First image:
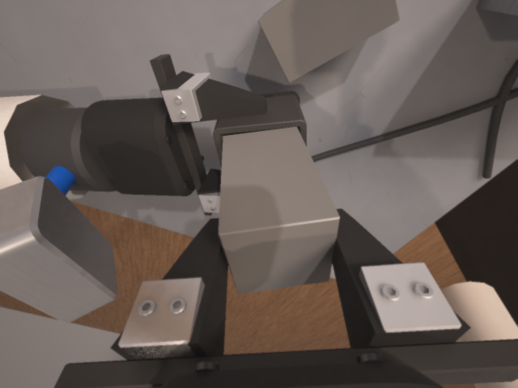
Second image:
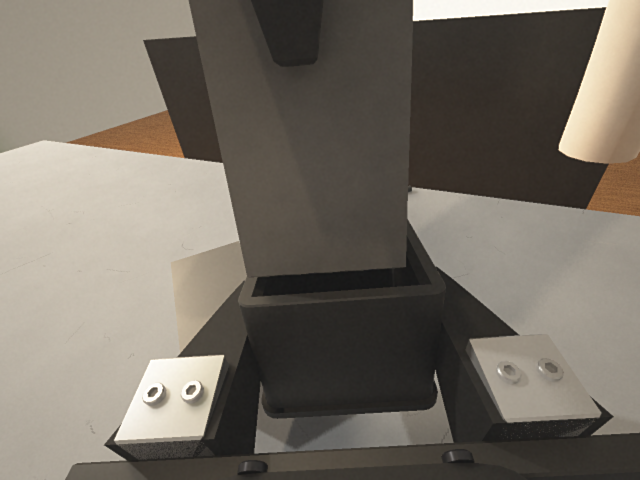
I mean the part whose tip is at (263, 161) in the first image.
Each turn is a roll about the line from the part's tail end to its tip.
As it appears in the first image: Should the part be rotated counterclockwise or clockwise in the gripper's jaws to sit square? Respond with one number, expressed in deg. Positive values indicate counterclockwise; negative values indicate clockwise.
0
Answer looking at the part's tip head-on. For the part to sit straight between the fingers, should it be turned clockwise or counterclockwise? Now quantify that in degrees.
0°
